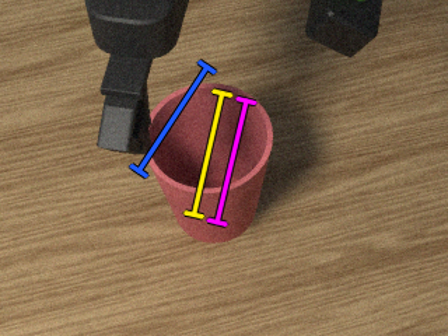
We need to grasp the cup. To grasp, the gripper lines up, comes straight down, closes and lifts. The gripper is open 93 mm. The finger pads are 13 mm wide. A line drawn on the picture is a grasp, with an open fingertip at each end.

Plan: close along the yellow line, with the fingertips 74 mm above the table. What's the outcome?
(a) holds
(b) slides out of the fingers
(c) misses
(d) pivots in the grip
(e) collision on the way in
a
